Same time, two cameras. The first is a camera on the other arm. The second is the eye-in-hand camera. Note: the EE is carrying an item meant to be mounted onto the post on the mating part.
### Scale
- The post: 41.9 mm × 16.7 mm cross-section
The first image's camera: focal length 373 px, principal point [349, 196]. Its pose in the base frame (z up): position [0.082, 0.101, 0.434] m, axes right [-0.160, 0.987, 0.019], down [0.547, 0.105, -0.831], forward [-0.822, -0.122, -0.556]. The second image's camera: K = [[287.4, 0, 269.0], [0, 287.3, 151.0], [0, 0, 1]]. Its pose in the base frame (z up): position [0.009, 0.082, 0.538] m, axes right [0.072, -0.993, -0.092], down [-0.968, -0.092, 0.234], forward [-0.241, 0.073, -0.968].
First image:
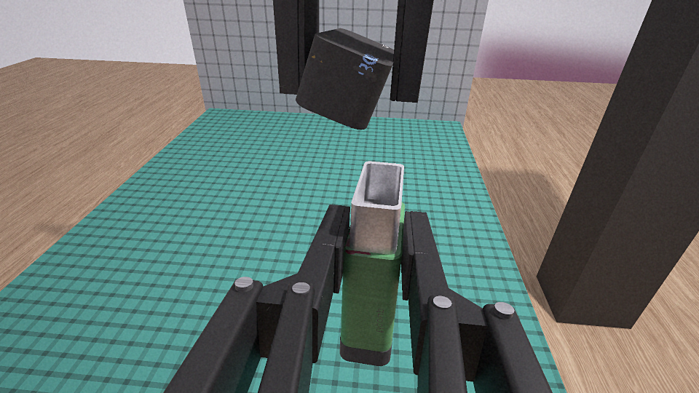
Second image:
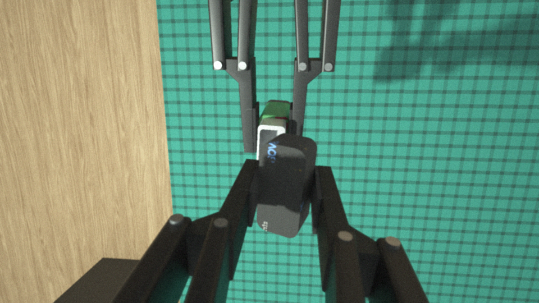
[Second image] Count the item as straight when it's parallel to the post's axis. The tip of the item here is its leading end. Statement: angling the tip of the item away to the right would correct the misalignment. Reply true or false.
false
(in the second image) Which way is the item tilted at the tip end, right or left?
Right
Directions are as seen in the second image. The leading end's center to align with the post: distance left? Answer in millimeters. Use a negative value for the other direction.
15.0
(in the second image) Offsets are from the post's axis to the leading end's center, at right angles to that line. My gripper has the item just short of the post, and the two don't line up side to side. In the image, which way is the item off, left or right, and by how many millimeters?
Right, 15.0 mm
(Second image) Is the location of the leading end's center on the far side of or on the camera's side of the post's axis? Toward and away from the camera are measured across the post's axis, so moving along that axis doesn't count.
camera's side
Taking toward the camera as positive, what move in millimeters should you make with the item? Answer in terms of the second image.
-2.9 mm
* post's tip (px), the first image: [380, 182]
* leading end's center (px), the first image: [342, 100]
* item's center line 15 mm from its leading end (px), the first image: [357, 57]
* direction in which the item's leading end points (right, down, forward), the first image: [-0.35, 0.81, 0.47]
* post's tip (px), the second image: [269, 157]
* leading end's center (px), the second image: [292, 177]
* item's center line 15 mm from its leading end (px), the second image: [282, 189]
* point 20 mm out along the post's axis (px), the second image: [266, 170]
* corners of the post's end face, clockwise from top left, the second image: [258, 124], [285, 127], [280, 187], [255, 185]
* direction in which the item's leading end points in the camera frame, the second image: [0.41, -0.31, 0.86]
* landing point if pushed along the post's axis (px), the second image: [293, 156]
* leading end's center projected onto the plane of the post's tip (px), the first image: [340, 180]
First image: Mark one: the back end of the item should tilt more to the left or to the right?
left
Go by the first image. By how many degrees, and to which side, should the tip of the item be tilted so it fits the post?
18.4° to the right
